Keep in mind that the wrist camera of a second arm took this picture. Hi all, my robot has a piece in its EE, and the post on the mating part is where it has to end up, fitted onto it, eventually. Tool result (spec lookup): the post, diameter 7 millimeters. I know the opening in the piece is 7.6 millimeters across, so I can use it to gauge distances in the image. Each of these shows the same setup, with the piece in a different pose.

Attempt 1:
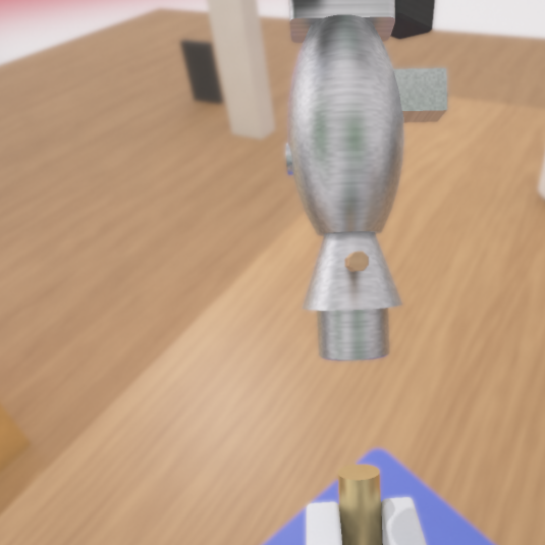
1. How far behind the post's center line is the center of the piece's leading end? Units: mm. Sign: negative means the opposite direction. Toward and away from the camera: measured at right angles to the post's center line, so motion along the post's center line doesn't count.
0.0
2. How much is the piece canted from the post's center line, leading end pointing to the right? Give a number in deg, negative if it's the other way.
0
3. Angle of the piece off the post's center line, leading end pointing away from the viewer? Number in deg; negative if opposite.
0
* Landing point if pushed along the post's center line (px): (358, 471)
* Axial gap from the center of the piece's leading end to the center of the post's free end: 19.4 mm

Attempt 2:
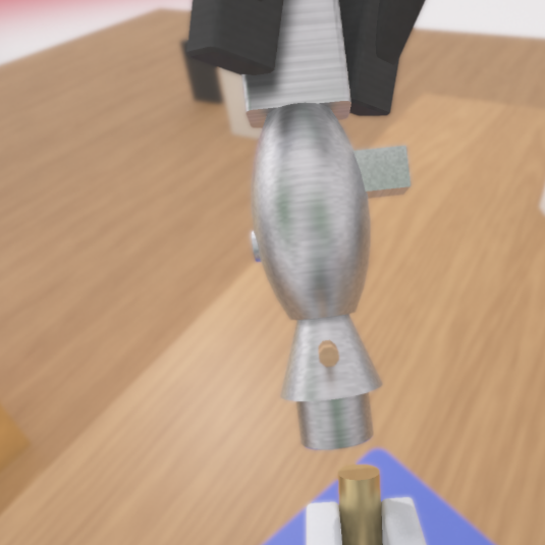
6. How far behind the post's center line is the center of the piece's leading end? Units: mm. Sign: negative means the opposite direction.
-2.9
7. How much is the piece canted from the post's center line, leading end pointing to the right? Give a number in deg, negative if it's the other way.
4
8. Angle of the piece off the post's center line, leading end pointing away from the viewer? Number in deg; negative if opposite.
-3
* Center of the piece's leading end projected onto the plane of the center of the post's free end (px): (339, 479)
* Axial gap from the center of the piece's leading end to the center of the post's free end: 6.5 mm
